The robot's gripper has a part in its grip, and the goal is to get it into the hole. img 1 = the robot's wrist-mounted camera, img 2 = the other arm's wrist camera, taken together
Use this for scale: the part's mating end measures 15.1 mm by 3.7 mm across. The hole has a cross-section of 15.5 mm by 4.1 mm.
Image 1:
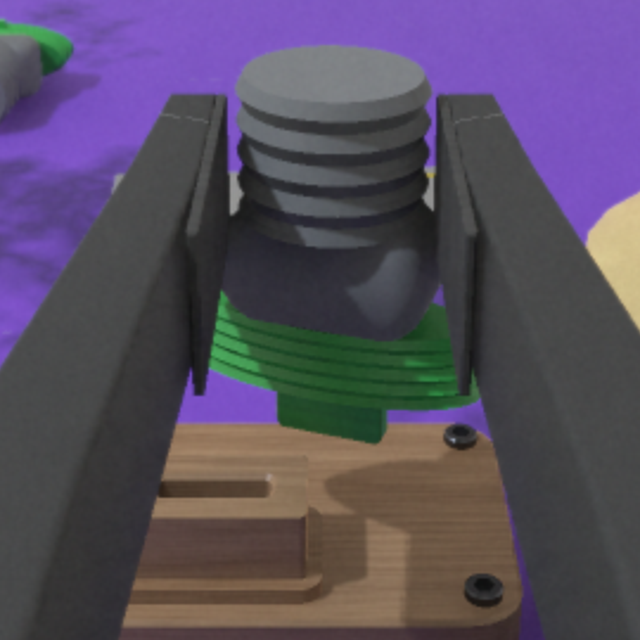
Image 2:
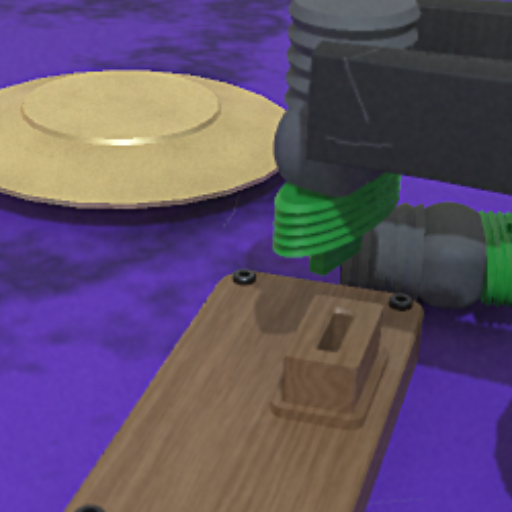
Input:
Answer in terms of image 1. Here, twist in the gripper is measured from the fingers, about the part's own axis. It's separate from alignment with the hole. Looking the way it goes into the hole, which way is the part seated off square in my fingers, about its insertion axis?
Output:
Clockwise
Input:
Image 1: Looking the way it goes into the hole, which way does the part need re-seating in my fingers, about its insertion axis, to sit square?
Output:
Counterclockwise
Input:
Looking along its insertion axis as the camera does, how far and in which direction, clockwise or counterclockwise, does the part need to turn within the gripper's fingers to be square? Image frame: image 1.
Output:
It needs to turn 18° counterclockwise in the fingers.
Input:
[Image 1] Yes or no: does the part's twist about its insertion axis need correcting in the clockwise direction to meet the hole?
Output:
No
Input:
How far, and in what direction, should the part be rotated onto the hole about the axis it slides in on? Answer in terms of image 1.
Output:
18 degrees counterclockwise
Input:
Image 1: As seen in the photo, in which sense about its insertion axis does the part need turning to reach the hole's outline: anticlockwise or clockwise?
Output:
anticlockwise
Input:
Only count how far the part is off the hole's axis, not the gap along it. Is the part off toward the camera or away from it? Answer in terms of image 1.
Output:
away
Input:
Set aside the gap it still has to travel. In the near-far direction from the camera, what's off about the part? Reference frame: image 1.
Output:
It's too far from the camera.
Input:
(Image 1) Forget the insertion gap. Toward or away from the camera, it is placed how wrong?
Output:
Too far away from the camera
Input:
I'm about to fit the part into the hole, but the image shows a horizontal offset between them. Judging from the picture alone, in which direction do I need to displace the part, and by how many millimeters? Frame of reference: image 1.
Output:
Left, 16.2 mm.
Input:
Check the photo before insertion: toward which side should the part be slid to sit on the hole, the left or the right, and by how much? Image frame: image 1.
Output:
The left, 16.2 mm
